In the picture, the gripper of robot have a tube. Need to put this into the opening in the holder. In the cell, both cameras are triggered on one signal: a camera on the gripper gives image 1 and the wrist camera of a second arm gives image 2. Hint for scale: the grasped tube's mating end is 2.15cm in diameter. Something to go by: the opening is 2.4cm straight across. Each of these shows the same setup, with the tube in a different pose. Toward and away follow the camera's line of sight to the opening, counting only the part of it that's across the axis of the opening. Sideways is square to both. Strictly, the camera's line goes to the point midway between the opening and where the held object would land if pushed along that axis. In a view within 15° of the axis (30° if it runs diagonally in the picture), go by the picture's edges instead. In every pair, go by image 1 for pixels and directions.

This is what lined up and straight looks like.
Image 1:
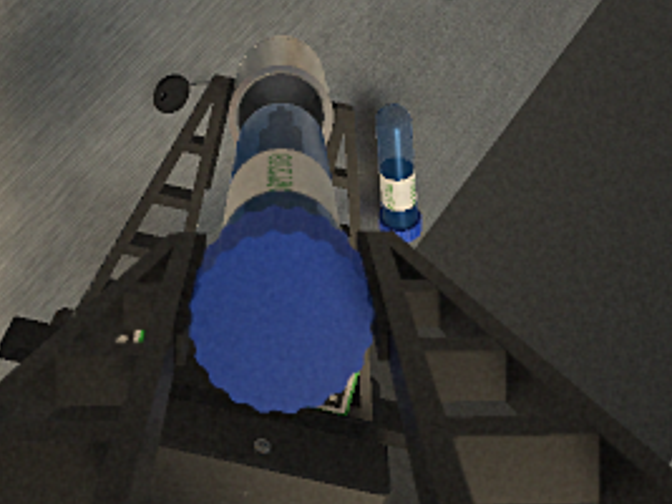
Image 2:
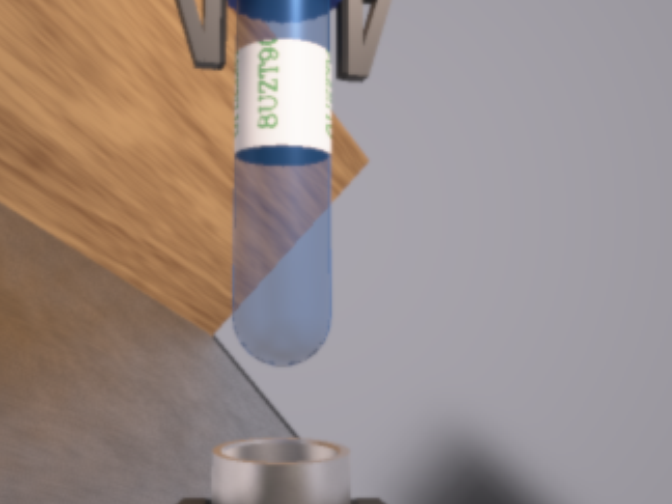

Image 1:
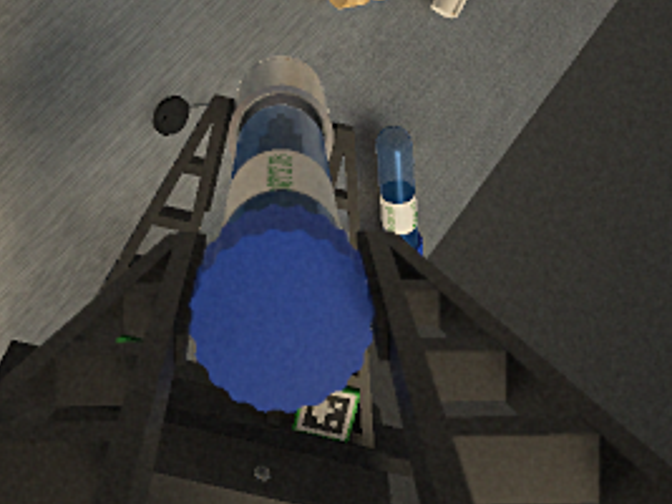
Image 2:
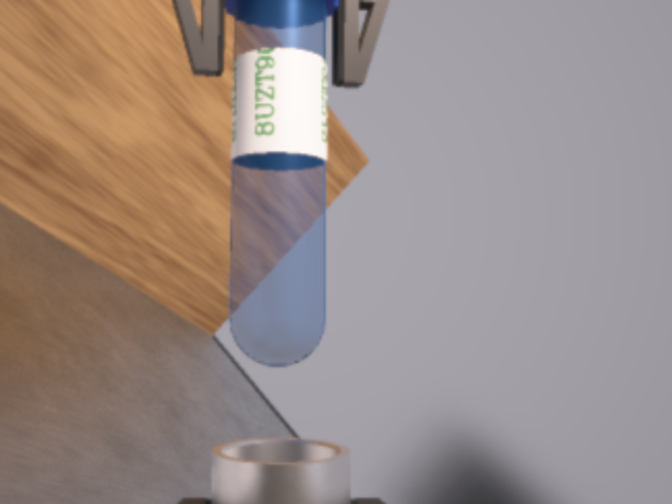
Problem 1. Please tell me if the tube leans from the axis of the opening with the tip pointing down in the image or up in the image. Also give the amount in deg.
up, 1.0 deg
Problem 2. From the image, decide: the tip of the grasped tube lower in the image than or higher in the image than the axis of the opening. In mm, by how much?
higher, 4.5 mm
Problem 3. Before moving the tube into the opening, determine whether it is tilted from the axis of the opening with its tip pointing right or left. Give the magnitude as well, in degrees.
0.0 deg
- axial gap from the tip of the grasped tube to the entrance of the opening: 16.8 mm

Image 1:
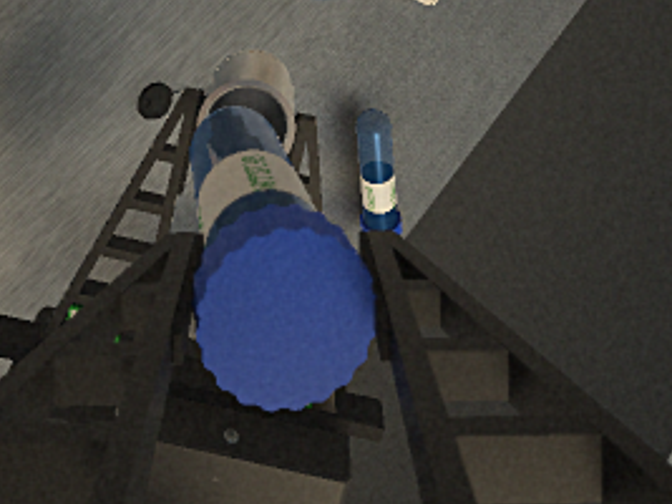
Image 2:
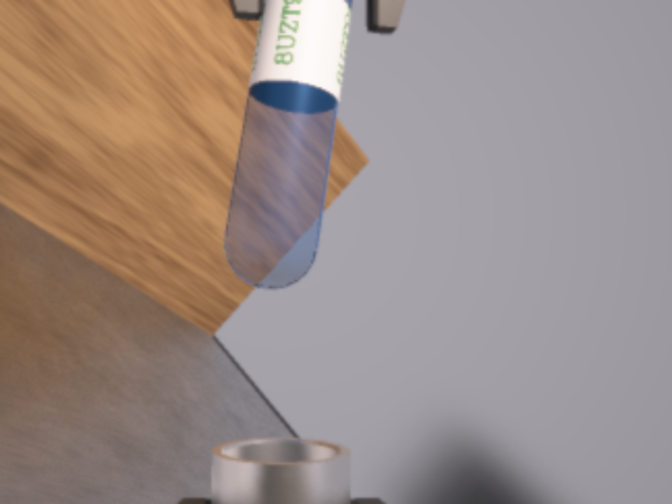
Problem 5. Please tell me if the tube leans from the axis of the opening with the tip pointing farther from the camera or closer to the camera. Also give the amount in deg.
farther, 2.0 deg
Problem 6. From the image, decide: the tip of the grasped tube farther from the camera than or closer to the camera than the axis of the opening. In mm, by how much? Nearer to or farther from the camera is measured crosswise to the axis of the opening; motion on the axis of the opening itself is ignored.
closer, 6.3 mm
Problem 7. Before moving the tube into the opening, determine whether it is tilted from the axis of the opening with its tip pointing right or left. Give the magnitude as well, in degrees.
left, 8.3 deg
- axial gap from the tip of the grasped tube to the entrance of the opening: 34.0 mm

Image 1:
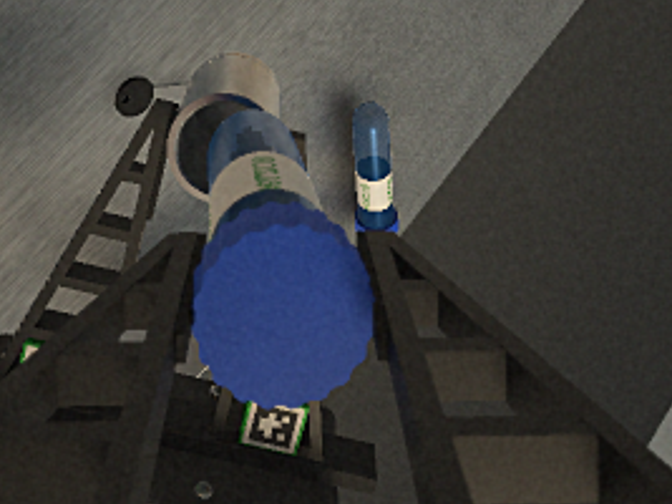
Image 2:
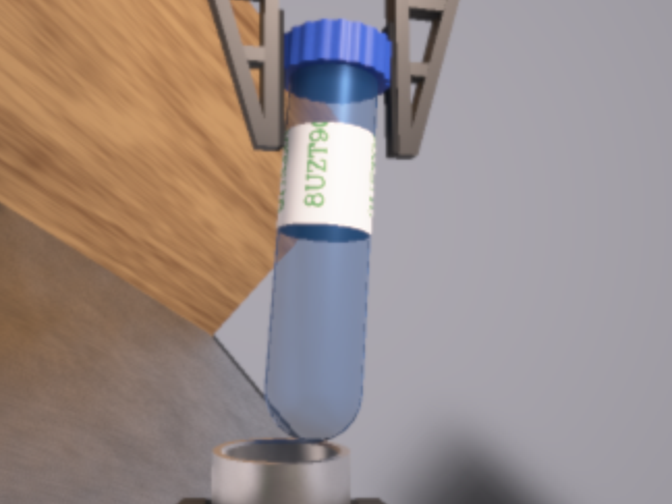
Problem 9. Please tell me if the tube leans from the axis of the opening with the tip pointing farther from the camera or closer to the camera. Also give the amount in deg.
farther, 4.2 deg
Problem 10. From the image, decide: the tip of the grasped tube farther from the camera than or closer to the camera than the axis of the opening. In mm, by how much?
closer, 2.8 mm
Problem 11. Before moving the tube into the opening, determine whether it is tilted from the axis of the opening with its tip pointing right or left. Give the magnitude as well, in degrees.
left, 4.6 deg
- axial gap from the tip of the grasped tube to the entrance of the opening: 1.2 mm

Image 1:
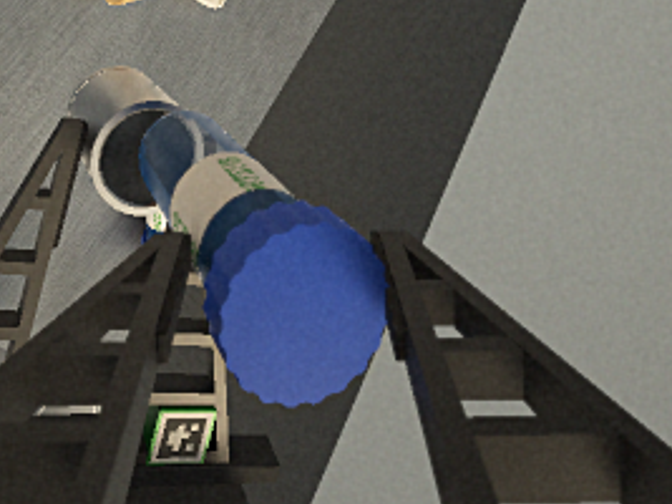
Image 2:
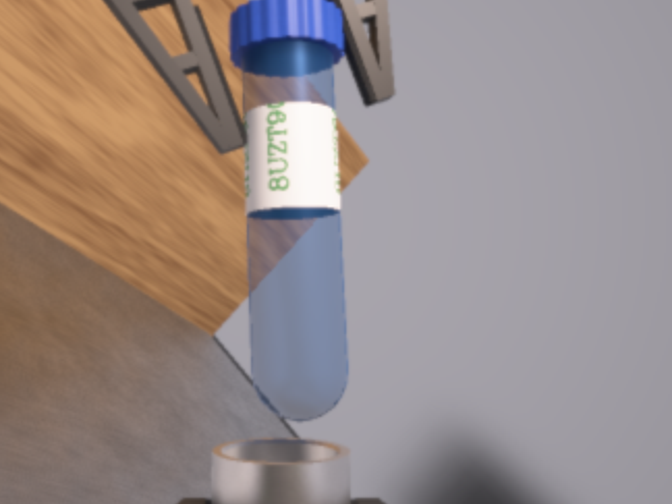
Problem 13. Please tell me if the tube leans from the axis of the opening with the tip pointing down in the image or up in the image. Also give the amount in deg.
down, 0.6 deg
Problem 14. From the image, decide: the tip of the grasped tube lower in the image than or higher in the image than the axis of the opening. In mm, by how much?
higher, 4.3 mm
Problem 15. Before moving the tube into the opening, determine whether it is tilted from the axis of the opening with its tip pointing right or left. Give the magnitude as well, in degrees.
right, 2.3 deg
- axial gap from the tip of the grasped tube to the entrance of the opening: 5.3 mm

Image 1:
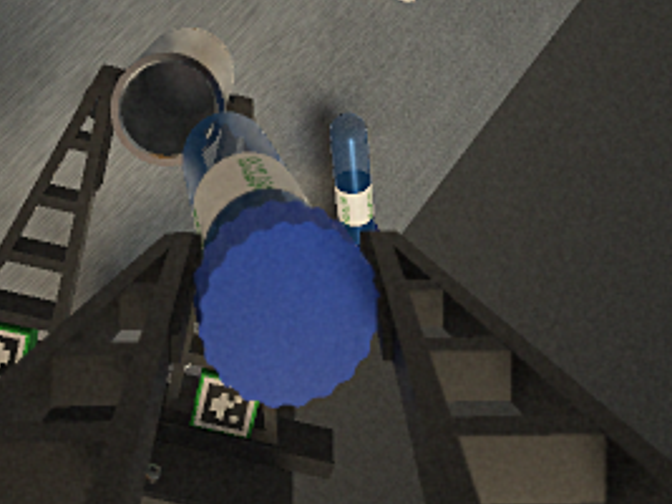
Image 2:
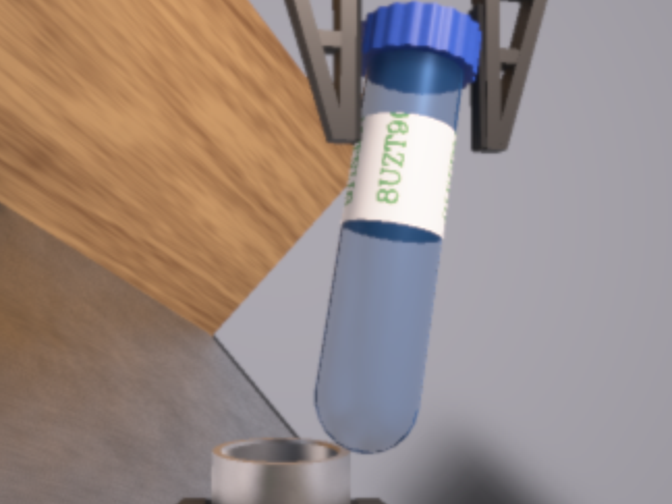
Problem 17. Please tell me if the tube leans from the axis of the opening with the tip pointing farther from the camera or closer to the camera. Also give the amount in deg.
farther, 4.3 deg
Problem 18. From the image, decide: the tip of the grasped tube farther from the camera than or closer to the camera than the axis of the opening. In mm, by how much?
farther, 3.5 mm
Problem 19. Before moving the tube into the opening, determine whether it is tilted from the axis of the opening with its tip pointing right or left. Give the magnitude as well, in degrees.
left, 9.2 deg
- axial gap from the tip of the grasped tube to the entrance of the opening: 0.7 mm
